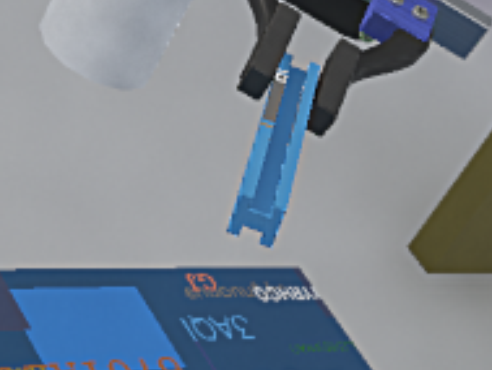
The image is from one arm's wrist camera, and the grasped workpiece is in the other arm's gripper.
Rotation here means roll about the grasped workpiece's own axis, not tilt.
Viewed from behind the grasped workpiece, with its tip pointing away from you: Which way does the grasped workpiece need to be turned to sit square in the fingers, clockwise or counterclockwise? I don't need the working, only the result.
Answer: Counterclockwise
